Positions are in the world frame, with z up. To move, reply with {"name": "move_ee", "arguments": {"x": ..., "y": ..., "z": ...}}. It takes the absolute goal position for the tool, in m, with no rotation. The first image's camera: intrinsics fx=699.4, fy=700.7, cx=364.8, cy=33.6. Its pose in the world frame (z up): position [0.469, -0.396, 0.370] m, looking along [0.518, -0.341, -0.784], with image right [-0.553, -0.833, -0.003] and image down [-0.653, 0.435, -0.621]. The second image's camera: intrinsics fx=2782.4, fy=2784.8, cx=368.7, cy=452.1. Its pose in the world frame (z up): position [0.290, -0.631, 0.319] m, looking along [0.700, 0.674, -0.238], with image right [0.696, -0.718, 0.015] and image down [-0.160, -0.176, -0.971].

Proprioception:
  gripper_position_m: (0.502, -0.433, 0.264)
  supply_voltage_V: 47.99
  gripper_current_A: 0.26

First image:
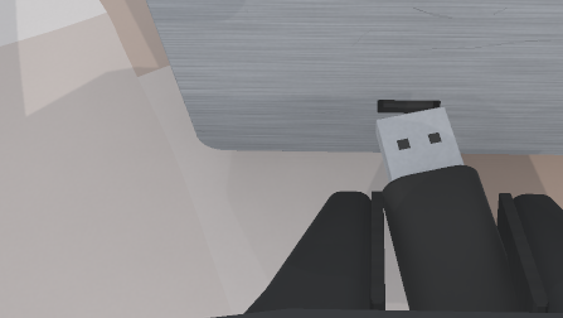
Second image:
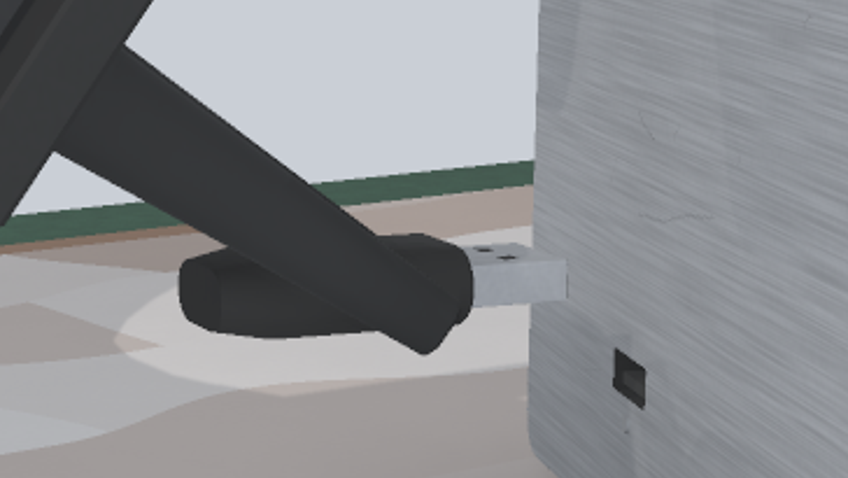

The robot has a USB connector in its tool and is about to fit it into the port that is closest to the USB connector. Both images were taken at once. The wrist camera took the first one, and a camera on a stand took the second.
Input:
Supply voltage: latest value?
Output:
47.99 V
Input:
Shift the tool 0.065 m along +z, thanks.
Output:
{"name": "move_ee", "arguments": {"x": 0.502, "y": -0.433, "z": 0.329}}
